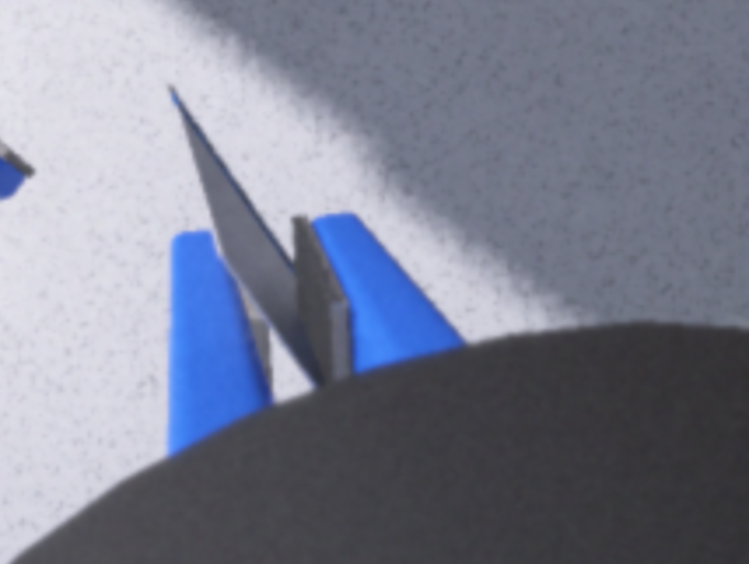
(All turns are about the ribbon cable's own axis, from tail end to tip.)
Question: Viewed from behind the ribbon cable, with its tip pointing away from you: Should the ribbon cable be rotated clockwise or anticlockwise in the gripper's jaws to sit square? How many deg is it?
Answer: clockwise, 28 deg
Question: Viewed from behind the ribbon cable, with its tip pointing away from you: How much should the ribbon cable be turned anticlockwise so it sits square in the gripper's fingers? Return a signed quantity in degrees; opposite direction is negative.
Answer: -28
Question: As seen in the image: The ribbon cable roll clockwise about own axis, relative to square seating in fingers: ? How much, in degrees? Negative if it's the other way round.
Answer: -28
